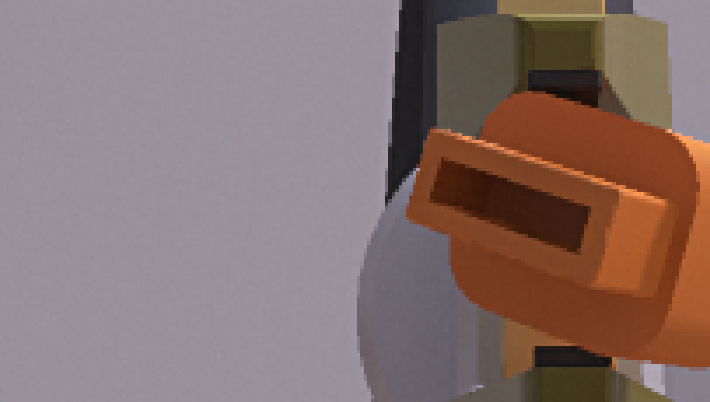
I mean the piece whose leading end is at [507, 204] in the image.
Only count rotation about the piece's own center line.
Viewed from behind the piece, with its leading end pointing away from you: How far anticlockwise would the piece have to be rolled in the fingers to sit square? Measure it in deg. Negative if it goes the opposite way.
-20
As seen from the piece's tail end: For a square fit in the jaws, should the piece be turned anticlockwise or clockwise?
Clockwise
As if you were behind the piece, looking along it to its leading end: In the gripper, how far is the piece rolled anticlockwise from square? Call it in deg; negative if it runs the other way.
20
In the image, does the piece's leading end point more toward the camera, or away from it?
Toward
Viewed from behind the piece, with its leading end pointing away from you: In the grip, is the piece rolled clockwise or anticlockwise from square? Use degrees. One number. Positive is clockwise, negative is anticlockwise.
-20
